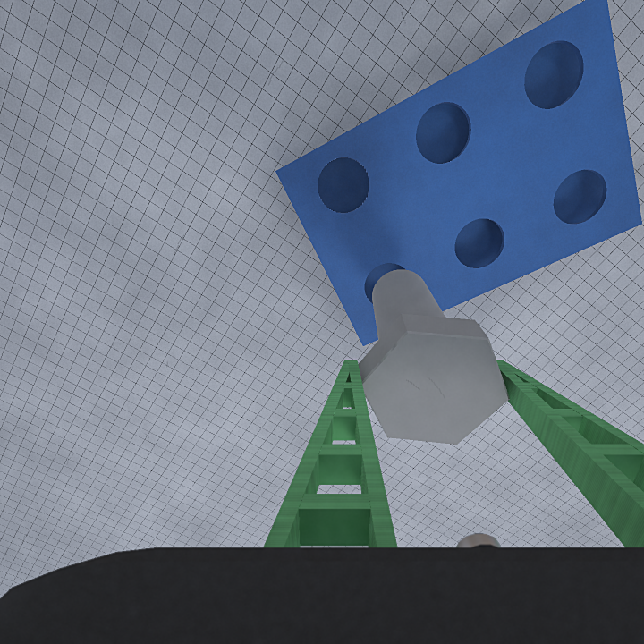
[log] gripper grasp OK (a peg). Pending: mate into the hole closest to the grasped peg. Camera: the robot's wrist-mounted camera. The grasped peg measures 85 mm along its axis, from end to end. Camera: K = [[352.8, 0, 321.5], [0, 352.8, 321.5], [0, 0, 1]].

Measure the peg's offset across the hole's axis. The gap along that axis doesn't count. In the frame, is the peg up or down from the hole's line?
It's up from the line in the frame.

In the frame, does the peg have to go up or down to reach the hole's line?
It has to go down in the frame.

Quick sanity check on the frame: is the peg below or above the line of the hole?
Above

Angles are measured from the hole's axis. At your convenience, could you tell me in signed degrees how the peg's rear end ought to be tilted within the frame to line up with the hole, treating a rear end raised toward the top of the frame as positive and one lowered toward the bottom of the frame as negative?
+3°

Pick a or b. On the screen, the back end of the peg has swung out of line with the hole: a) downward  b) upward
a

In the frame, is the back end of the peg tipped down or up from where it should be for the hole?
down

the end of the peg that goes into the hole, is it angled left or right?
right
